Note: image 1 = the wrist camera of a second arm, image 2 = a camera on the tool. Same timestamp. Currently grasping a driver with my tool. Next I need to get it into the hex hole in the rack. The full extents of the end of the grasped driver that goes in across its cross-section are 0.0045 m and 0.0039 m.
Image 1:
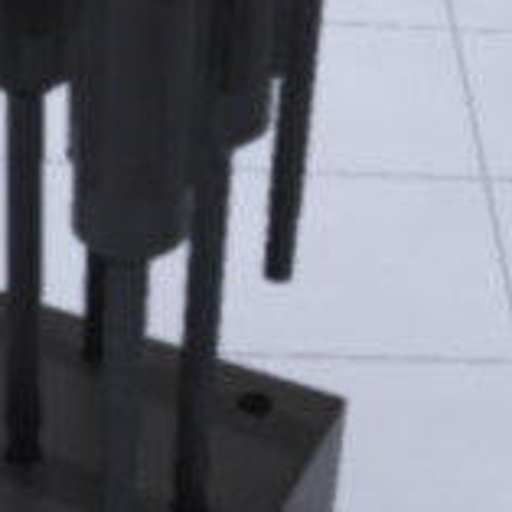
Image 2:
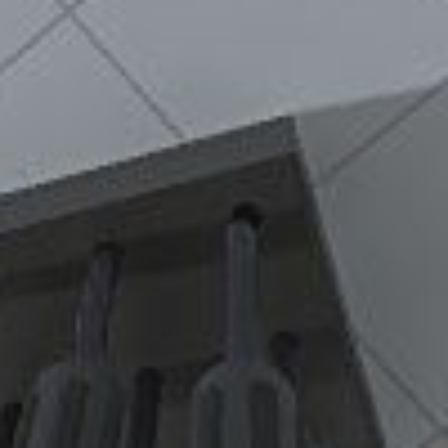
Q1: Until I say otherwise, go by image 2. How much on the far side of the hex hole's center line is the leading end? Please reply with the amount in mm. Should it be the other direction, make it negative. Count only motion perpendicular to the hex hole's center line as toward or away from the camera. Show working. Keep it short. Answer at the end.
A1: Image 2: leading end at [240, 233], hex hole at [246, 217]
Image 1: leading end at [277, 275], hex hole at [255, 403]
Let g be the gap along the axis, d the offset away from image 2's camera, and s the offset to the right in image 2
s ≈ -0.8 mm
In image 2 it looks 2.4 mm out along the axis: 0.31 g + 0.95 d = 2.4
In image 1 it looks 16.5 mm out along the axis: 0.76 g - 0.54 d - 0.36 s = 16.5
Solving: g = 18.8 mm, d = -3.6 mm
So: -3.6
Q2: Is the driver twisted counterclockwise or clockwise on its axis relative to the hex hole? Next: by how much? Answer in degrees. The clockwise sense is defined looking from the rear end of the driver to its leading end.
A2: Unclear from this view: somewhere between 20° clockwise and 9° counterclockwise. I'd look again from closer, or from another side.
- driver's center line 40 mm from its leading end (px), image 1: [304, 2]
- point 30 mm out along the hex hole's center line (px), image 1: [272, 219]
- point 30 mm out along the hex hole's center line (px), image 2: [247, 282]
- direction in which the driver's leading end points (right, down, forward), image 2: [0.02, -0.31, 0.95]
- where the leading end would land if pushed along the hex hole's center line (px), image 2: [240, 195]
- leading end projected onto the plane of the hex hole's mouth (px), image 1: [266, 387]
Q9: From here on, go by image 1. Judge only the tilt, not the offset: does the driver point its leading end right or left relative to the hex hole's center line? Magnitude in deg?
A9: 0°
